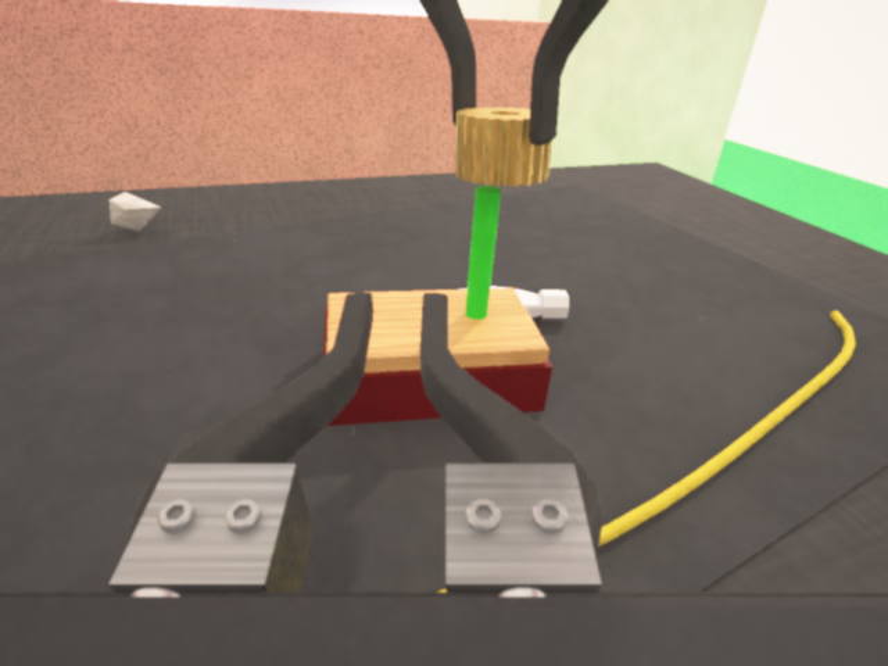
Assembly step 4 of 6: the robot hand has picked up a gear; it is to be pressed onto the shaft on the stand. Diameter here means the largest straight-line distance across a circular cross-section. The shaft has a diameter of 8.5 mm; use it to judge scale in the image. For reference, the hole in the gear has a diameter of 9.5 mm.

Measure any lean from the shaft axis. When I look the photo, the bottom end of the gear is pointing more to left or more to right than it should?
right
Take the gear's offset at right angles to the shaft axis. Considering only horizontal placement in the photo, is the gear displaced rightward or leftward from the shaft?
It's displaced rightward.
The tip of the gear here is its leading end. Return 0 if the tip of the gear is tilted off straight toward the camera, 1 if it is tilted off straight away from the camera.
0
